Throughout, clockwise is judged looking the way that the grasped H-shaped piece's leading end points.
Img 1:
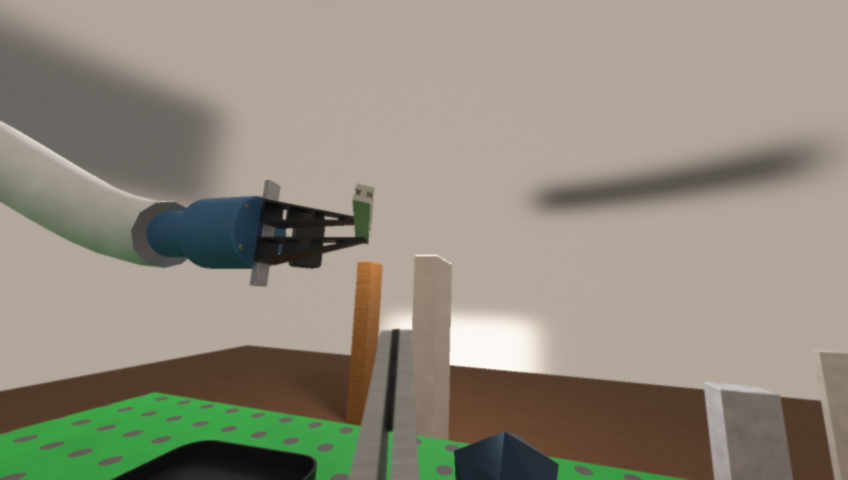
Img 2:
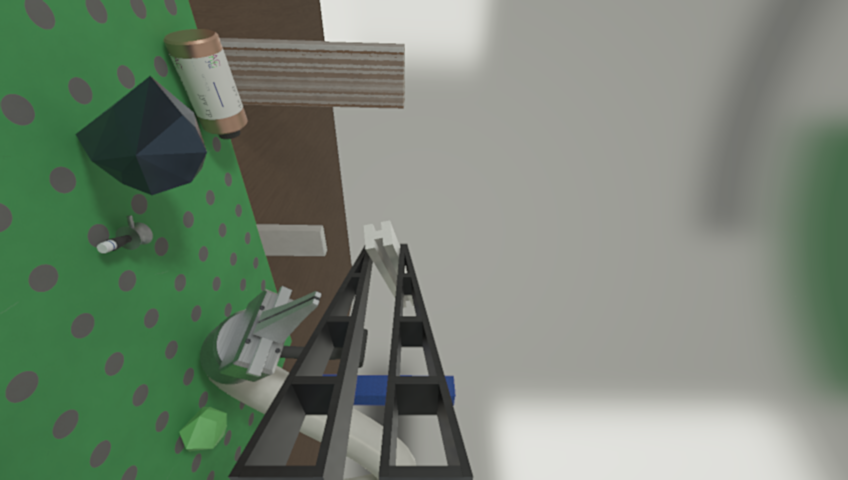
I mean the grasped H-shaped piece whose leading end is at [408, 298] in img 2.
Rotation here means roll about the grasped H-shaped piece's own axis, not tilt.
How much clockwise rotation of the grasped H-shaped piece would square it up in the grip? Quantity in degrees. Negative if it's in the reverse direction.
+9
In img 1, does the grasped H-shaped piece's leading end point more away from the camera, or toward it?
Toward
